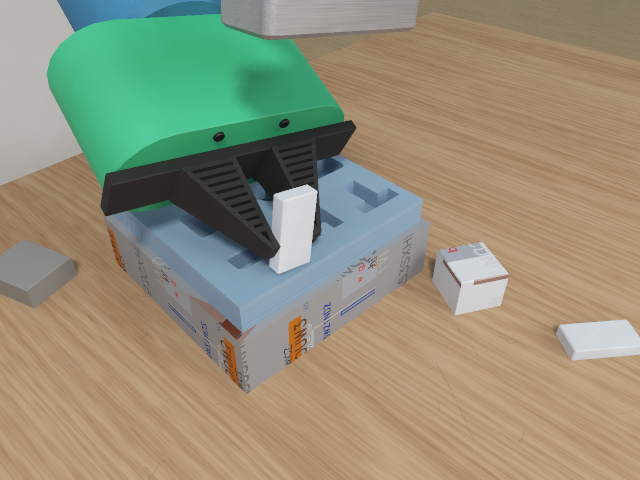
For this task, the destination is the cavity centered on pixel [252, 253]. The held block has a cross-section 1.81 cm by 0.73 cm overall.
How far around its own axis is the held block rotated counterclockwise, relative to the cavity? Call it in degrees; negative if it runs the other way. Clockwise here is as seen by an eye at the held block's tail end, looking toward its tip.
-3
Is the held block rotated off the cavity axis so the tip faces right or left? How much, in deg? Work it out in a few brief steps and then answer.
Tip at [289, 264]
30 mm back along its center line: [294, 206]
If it were straight, that would be at [287, 209]
The difference has a component of 7.5 px right
At about 2.4 px/mm, that's 7.5 / 2.4 = 3.1 mm
Its tail end leans asin(3.1 / 30) = 6° that way, so its tip points left
So: Left, 6°
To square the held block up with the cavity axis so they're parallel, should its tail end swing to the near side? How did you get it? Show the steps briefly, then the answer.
If it were straight, the held block would be seen about 50° from end-on
It's seen about 55° from end-on
Its tail end leans 55 - 50 = 5° to the far side, so its tip points to the near side
So: Yes
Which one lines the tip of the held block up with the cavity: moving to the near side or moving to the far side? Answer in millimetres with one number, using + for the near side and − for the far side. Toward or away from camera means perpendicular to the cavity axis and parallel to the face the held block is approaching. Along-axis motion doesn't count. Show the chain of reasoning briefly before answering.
Tip at [289, 264], cavity at [252, 253]
Gap along the axis ≈ 2.2 mm
Pushed straight in, it lands at [289, 268]
Its miss has a component of 17.0 px to the near side
Scale that way ≈ 1.41 px/mm
Offset = 17.0 / 1.41 = 12.1 mm
So: -12.1
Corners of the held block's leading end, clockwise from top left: [270, 267], [300, 255], [308, 262], [278, 274]
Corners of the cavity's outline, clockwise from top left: [226, 258], [263, 239], [277, 249], [240, 269]
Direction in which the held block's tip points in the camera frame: [-0.10, 0.84, 0.54]
